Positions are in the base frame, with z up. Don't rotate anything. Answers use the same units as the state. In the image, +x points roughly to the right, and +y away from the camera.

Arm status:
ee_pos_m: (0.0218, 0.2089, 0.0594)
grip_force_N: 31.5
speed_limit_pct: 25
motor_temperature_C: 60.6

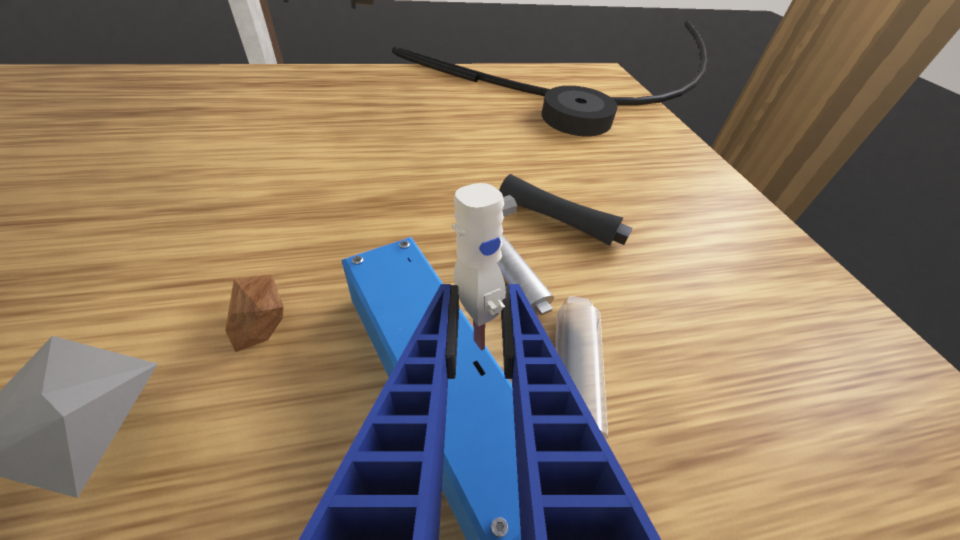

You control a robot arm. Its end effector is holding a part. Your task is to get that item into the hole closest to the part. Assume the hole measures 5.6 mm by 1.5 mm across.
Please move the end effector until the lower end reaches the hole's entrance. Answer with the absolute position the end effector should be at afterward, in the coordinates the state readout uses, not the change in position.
(0.0227, 0.2067, 0.0487)

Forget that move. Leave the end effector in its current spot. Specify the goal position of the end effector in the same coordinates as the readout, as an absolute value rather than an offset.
(0.0218, 0.2089, 0.0594)
